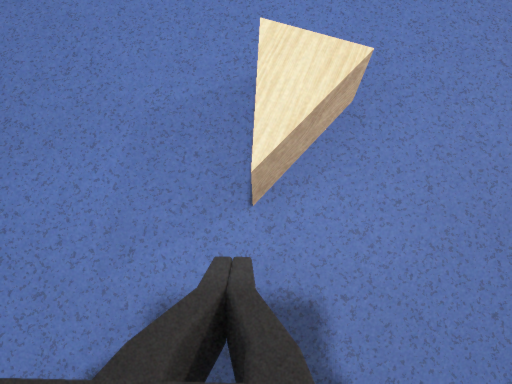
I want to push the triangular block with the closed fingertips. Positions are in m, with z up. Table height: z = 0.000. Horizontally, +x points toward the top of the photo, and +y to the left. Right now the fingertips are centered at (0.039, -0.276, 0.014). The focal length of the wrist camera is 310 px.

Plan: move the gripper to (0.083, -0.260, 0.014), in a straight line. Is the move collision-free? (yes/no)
yes

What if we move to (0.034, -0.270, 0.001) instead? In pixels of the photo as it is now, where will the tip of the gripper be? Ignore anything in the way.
(221, 300)

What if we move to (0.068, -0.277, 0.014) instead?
(238, 209)
